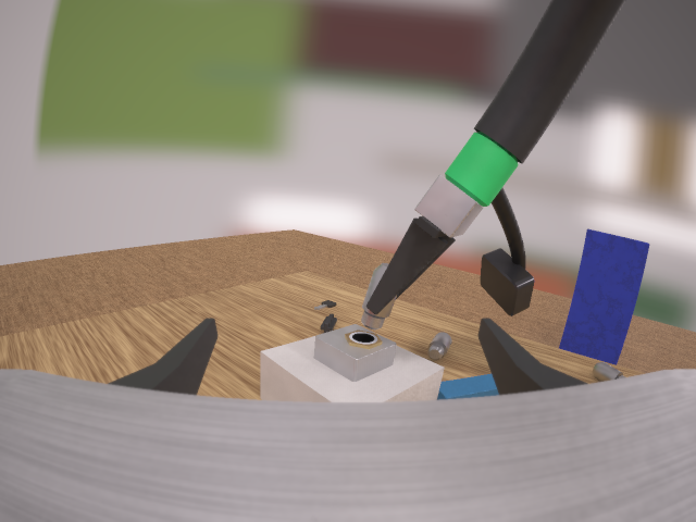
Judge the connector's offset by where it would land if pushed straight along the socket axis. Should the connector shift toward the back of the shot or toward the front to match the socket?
Toward the back
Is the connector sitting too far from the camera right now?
No
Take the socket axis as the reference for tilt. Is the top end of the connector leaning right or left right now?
Right
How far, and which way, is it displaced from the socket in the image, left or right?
5 mm right
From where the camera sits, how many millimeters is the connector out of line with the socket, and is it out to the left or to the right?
5 mm, to the right
